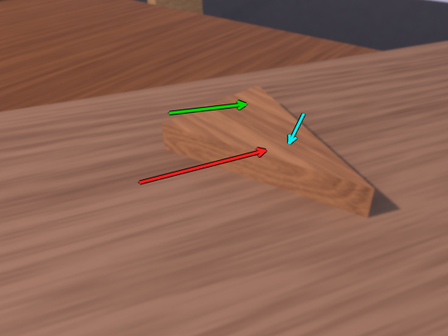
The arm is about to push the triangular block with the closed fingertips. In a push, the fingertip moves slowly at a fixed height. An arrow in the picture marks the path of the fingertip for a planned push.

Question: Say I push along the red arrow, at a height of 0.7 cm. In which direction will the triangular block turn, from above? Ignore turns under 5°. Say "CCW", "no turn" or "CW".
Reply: CCW
